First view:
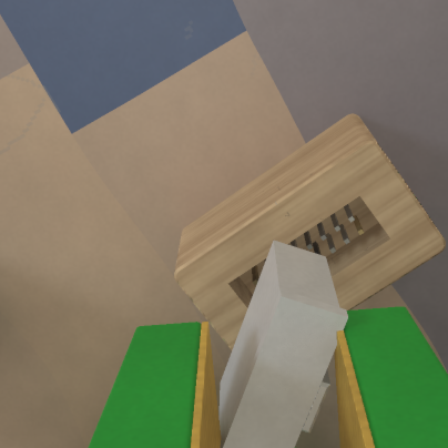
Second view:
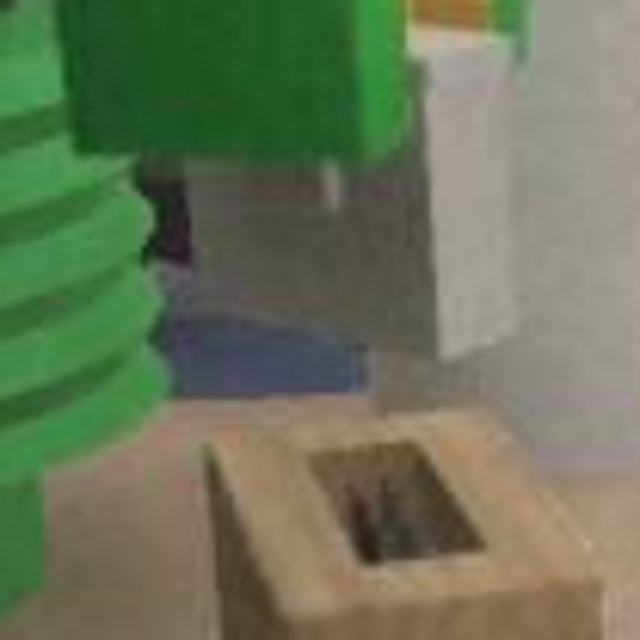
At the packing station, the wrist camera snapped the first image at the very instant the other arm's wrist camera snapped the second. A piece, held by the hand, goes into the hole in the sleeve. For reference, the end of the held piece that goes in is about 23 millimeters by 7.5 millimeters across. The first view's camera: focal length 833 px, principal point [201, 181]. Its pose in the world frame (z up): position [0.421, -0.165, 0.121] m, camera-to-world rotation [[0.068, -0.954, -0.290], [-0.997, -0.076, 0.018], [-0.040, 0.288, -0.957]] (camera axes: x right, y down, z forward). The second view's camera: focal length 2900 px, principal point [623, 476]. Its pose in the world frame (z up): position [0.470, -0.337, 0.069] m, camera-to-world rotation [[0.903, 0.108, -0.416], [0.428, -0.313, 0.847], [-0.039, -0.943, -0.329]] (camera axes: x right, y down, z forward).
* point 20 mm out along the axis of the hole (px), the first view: [321, 321]
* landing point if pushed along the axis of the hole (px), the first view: [268, 290]
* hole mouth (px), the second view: [391, 499]
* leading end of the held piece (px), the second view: [354, 325]
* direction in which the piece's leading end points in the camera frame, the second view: [0.04, 0.94, 0.33]
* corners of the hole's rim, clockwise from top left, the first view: [228, 283], [359, 195], [390, 238], [259, 323]
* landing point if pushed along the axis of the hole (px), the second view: [365, 465]
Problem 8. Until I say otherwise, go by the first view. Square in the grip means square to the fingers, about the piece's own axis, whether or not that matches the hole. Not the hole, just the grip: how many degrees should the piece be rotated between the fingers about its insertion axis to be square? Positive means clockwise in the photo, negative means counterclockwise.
-24°
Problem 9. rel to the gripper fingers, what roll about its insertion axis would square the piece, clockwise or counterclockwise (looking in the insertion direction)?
counterclockwise
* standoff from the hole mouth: 10 mm
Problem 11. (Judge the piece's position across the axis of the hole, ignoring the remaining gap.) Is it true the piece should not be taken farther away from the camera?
Yes
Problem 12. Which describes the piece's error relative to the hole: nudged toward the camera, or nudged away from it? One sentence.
It's nudged away from the camera.
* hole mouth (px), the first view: [308, 261]
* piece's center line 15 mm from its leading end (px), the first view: [276, 375]
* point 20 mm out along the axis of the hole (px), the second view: [370, 207]
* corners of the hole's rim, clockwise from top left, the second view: [302, 453], [416, 439], [489, 550], [362, 567]
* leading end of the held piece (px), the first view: [271, 320]
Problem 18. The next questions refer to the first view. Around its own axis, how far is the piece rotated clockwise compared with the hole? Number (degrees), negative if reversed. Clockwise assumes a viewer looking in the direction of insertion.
-35
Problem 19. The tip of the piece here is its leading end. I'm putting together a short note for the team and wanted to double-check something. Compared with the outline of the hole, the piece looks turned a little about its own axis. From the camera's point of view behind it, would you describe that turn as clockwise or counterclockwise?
Counterclockwise
